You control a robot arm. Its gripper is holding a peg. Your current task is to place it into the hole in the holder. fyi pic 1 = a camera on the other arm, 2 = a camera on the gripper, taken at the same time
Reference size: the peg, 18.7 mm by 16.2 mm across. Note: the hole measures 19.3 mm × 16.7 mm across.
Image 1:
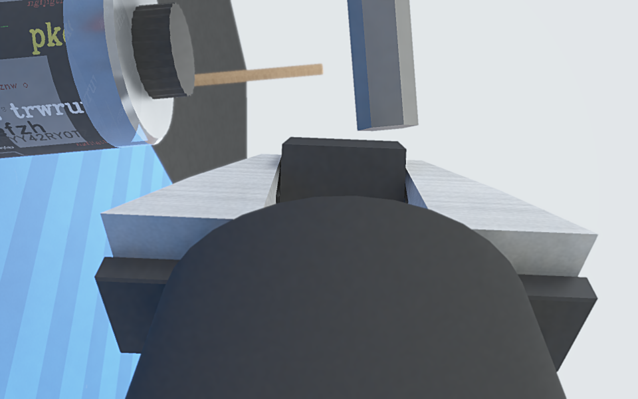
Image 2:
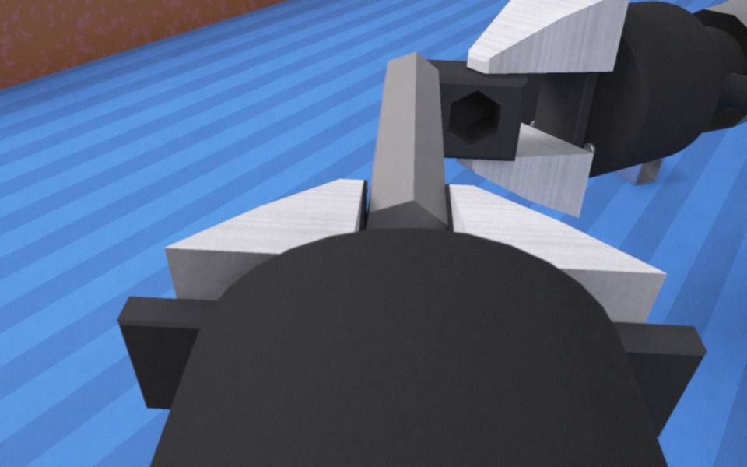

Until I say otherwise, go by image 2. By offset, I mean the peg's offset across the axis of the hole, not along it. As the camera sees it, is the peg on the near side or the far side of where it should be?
the near side

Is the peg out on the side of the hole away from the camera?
No

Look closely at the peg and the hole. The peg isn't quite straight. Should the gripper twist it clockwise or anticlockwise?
anticlockwise

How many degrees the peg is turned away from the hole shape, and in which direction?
7° clockwise

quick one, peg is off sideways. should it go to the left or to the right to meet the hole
to the right

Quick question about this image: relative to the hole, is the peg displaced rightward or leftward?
It's displaced leftward.

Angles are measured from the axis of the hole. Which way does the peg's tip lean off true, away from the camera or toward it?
Toward

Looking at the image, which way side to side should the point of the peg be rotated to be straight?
Left
